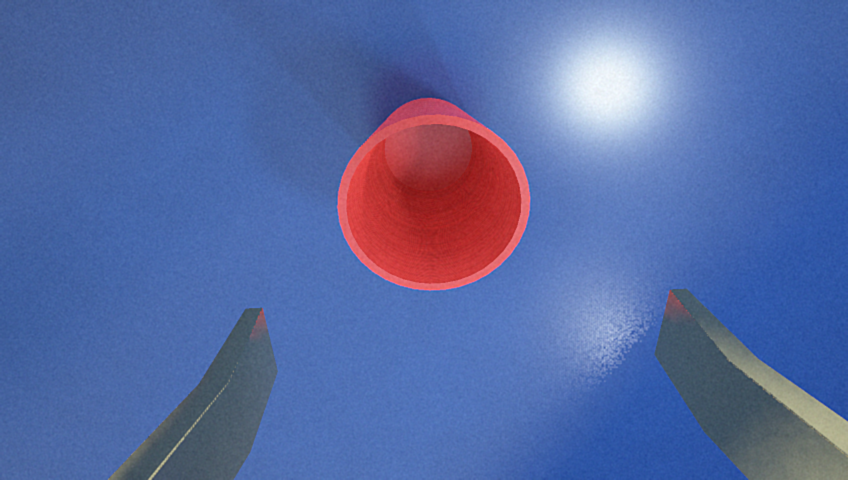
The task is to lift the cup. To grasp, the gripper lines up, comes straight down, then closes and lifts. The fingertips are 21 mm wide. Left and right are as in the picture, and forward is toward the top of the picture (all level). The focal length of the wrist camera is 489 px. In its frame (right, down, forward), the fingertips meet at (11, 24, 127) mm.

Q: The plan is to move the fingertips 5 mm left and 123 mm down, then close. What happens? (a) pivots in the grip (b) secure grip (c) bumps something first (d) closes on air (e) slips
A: b
